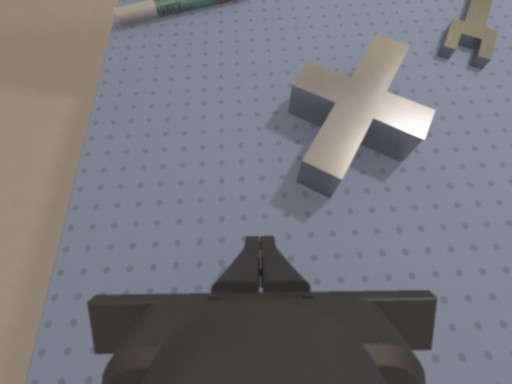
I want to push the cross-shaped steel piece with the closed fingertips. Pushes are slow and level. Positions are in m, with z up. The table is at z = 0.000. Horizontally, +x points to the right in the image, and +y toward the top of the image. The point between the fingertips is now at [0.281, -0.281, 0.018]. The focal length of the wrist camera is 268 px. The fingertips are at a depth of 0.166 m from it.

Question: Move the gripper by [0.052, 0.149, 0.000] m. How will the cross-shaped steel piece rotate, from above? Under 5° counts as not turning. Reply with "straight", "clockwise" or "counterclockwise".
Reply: clockwise
